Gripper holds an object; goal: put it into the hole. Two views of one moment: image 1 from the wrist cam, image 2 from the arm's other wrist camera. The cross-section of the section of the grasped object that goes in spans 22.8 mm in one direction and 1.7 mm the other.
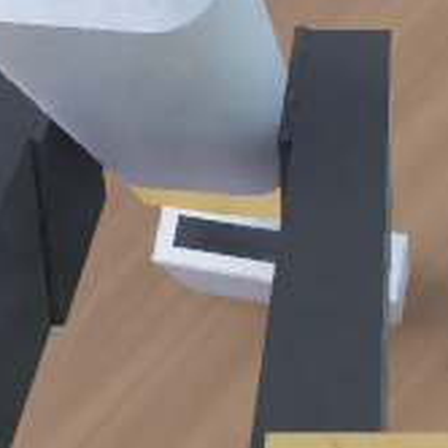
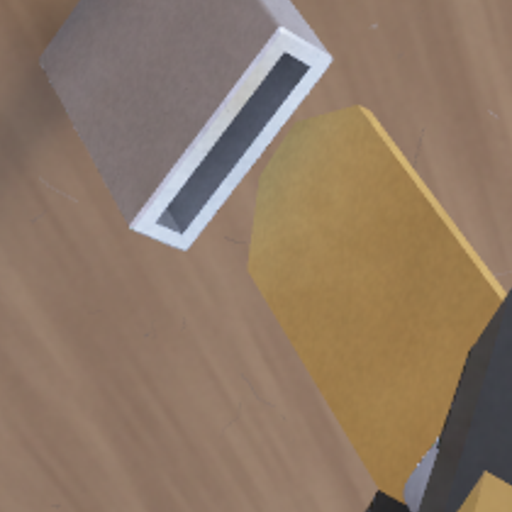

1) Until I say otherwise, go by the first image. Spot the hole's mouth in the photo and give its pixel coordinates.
(280, 247)
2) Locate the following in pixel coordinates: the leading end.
(255, 214)
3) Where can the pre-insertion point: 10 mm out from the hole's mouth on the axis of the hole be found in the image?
(273, 236)
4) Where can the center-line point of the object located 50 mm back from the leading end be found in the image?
(202, 132)
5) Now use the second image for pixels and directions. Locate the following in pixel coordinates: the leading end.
(280, 150)
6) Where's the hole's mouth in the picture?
(232, 145)
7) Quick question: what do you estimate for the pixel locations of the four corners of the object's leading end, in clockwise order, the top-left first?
(295, 122), (301, 124), (265, 178), (259, 176)
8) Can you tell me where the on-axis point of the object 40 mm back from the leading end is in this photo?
(431, 377)
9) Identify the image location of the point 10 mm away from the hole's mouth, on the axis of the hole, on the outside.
(264, 196)
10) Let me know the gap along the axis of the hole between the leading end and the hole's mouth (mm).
3 mm
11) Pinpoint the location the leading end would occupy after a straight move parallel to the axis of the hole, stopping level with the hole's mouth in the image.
(269, 134)
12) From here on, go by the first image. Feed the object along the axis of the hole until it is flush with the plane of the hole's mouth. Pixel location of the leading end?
(258, 217)
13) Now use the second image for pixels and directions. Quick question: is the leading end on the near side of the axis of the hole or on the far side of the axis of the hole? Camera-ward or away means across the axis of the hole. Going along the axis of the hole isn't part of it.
far side
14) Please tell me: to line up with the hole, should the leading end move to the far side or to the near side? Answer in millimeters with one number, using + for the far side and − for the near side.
-1
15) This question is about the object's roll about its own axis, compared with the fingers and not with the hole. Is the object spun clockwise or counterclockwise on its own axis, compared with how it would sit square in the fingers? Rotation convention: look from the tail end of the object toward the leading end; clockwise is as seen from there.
clockwise
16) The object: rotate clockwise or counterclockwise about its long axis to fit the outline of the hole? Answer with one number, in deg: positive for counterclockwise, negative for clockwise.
-5
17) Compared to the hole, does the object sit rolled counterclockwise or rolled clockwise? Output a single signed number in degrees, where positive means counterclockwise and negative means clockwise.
+5
